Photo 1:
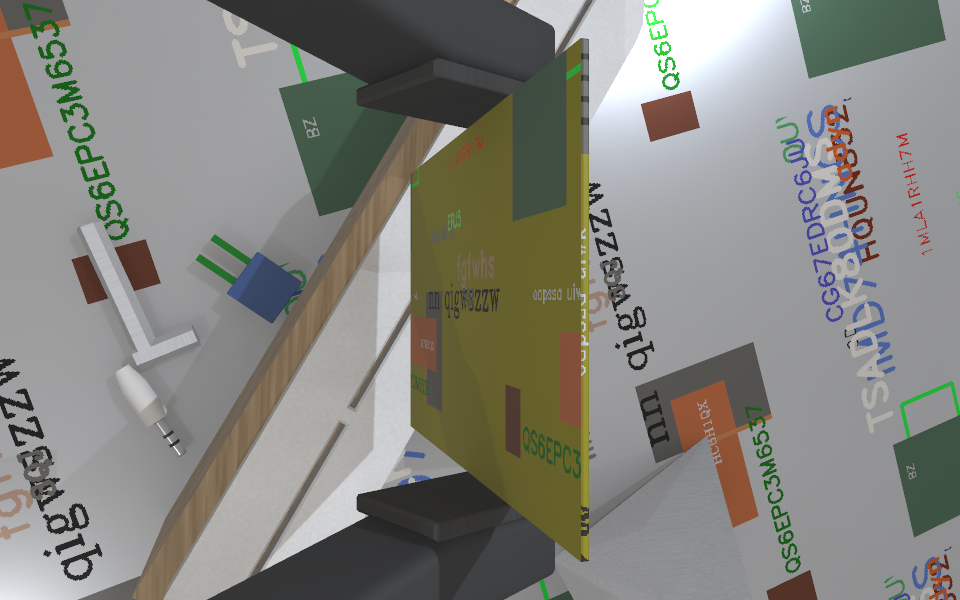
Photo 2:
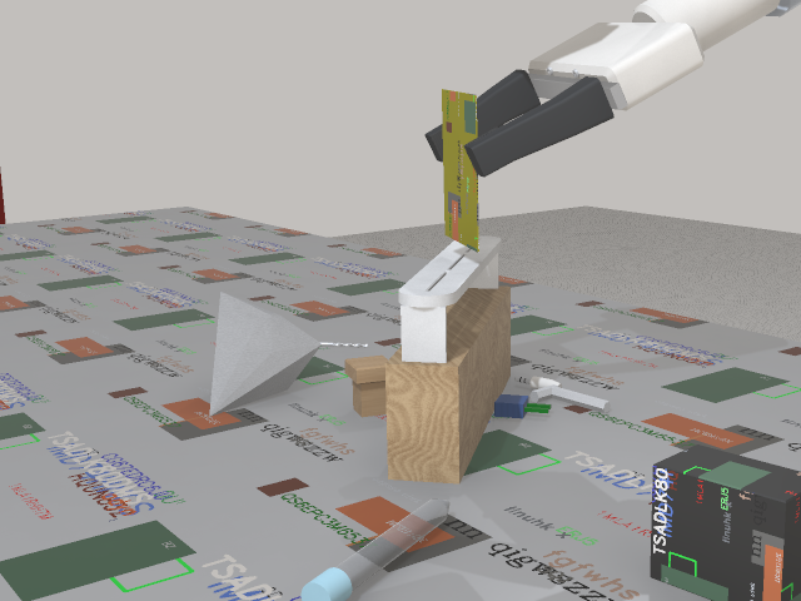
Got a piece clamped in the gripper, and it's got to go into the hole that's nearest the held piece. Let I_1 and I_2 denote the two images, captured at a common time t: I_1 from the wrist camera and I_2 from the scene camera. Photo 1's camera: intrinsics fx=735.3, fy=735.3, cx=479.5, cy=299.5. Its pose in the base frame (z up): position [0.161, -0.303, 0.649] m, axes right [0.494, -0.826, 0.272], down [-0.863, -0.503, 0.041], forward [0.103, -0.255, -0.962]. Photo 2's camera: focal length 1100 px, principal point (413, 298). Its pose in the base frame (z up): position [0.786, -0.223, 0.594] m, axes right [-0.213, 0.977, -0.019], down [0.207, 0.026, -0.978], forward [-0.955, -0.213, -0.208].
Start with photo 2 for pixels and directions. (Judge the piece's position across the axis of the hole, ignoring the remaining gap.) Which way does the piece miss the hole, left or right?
right
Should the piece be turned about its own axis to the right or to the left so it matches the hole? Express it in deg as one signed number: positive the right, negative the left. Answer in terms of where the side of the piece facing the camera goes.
-30.2
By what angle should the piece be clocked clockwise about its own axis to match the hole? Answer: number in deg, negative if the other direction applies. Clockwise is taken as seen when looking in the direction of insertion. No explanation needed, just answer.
30.2
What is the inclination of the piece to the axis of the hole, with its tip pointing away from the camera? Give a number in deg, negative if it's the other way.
2.7
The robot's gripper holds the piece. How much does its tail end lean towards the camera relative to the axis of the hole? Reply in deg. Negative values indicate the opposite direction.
2.7
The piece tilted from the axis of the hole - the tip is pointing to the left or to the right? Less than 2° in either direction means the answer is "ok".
ok
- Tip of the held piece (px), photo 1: (412, 299)
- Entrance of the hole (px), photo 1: (413, 303)
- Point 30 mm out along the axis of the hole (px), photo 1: (442, 310)
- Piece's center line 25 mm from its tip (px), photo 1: (440, 299)
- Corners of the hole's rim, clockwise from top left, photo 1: (467, 203), (473, 207), (357, 405), (351, 403)
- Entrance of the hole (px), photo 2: (457, 261)
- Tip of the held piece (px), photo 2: (461, 243)
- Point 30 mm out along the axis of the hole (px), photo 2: (456, 209)
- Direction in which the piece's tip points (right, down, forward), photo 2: [0.03, 0.97, 0.25]
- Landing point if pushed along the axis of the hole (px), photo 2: (461, 261)
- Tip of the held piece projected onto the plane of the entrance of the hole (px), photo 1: (404, 298)
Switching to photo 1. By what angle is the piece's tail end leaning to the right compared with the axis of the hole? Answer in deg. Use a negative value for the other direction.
1.4
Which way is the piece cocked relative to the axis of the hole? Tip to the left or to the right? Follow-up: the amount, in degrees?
1.4° left
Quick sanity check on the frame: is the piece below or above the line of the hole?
Above
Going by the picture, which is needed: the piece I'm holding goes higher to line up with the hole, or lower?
lower
